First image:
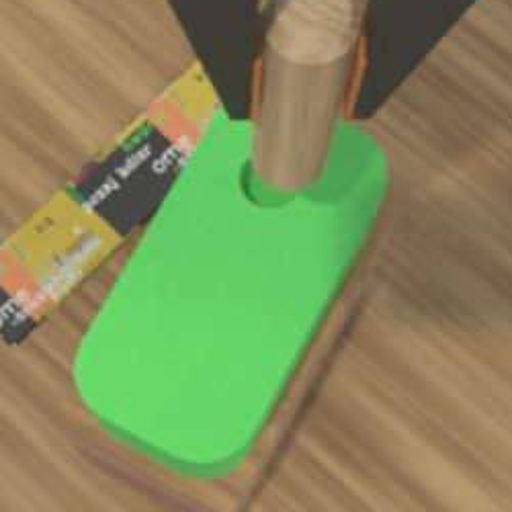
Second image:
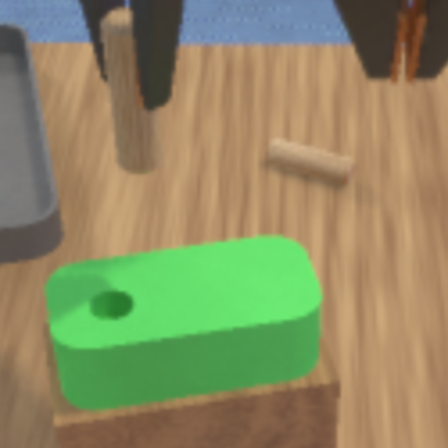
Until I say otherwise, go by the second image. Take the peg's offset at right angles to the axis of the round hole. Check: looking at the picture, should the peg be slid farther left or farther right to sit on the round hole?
Farther left
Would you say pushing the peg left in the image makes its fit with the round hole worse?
No
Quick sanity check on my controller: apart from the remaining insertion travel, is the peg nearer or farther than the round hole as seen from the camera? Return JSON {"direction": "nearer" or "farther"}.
{"direction": "farther"}
